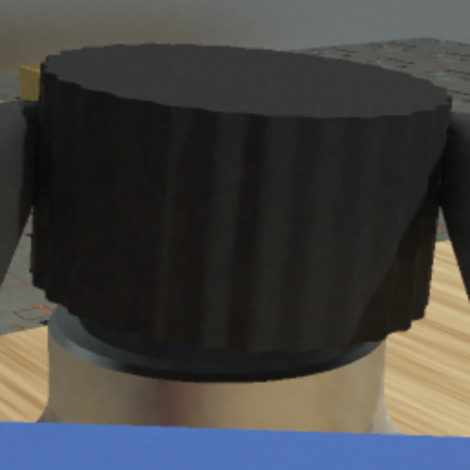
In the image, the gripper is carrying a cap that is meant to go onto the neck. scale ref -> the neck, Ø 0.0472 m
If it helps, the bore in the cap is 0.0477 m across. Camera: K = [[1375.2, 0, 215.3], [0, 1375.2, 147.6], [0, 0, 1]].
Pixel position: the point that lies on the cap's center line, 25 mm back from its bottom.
[244, 97]

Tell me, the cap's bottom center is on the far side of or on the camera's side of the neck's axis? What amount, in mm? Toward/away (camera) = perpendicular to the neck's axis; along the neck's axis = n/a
Camera's side, 6.5 mm

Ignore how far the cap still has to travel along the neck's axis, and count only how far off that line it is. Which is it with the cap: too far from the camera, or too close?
Too close to the camera, 6.5 mm.

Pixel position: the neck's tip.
[217, 313]

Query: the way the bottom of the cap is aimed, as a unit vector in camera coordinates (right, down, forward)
[-0.08, 0.97, 0.21]

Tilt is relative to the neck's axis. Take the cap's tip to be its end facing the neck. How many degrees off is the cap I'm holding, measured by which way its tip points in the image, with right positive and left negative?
-4°

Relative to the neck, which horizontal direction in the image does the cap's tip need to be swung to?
Right

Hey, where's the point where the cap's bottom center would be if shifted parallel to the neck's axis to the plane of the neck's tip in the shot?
[228, 329]

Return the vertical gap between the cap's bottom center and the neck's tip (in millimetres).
6.9 mm

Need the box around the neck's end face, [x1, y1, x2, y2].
[56, 265, 379, 373]
